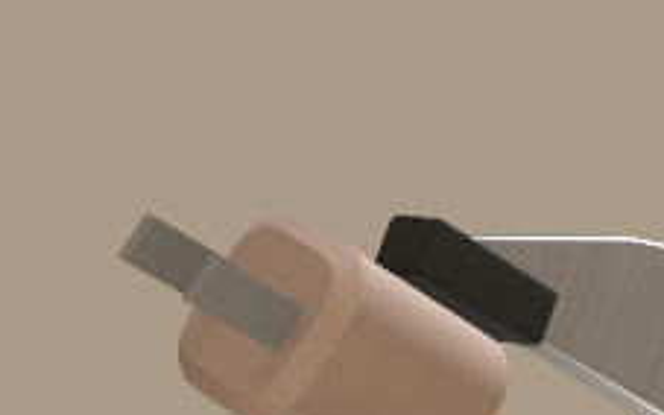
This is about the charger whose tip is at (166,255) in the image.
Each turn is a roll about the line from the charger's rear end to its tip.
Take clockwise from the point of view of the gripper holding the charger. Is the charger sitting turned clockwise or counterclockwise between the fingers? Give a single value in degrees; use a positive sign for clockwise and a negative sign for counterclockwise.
-17

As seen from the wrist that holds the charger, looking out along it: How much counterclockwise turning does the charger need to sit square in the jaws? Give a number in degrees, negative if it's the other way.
-17

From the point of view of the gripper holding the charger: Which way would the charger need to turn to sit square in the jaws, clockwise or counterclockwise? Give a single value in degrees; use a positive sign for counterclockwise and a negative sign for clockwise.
-17
